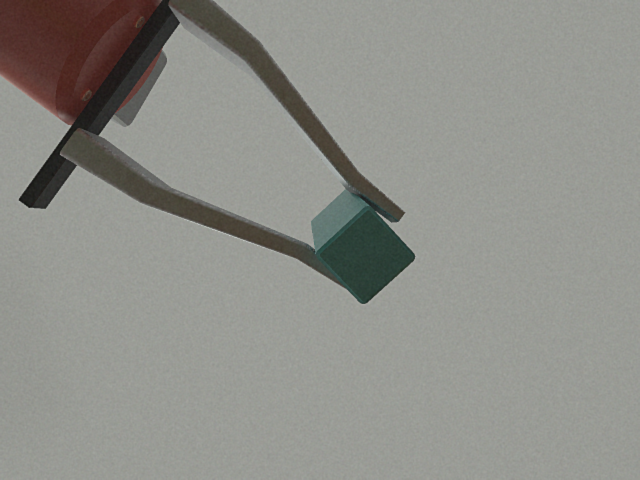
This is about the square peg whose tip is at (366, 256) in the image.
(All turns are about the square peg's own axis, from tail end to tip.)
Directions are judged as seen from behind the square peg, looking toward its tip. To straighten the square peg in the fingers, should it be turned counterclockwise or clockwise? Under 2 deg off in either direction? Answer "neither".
Clockwise
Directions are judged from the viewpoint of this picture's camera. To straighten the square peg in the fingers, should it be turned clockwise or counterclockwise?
Counterclockwise
